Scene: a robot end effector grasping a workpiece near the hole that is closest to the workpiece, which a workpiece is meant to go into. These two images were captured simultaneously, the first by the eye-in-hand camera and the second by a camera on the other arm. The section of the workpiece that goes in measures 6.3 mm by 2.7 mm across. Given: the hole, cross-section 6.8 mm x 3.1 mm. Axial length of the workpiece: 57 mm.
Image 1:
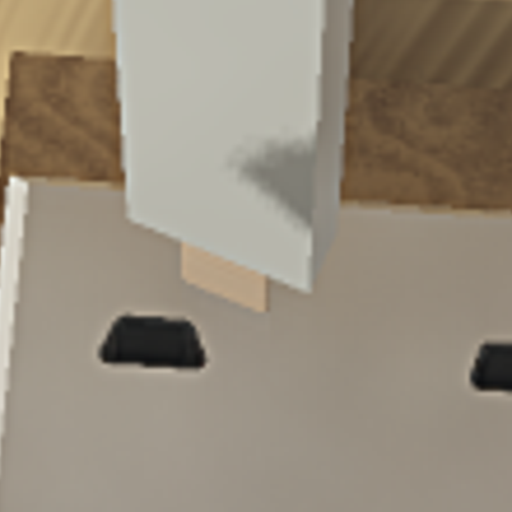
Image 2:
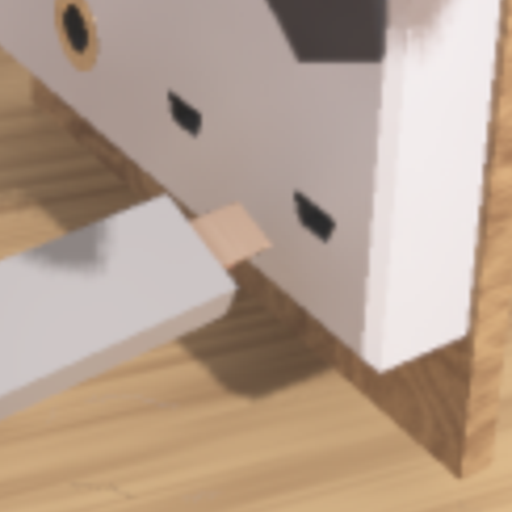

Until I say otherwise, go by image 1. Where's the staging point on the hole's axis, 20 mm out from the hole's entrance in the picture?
(175, 186)
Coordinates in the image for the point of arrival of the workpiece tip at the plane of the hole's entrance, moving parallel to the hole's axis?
(226, 312)
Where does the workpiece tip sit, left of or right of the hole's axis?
Right
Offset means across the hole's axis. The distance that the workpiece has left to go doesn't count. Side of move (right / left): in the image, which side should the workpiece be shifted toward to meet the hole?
Left
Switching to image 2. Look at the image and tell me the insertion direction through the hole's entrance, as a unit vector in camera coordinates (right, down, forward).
[0.76, -0.18, 0.62]
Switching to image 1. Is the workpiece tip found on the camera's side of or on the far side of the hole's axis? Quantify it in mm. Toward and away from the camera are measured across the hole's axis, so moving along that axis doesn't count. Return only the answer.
Far side, 3.1 mm
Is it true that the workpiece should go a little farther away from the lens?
No
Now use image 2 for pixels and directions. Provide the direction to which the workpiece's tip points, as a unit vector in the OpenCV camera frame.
[0.70, -0.21, 0.69]
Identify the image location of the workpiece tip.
(251, 230)
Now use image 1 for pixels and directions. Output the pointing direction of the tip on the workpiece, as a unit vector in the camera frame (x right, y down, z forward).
[0.00, 0.69, 0.73]
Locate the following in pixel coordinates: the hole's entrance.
(153, 341)
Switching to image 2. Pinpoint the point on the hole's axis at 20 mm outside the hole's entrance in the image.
(144, 279)
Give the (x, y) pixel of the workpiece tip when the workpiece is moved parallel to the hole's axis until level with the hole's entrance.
(285, 217)
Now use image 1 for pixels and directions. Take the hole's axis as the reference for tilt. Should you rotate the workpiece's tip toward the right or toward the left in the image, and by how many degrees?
Toward the left, 5°
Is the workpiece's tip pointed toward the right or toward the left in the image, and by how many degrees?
Toward the right, 5°
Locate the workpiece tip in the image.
(232, 281)
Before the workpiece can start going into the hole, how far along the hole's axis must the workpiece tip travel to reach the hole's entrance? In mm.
4.4 mm
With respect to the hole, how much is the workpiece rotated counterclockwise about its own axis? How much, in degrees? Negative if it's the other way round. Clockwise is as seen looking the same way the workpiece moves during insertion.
-23
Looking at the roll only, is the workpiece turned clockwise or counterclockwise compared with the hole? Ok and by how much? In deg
Clockwise, 23°
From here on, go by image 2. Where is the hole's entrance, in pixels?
(313, 218)
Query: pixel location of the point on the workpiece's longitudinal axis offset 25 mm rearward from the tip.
(45, 319)
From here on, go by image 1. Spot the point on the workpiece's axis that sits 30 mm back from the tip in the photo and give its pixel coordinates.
(232, 21)
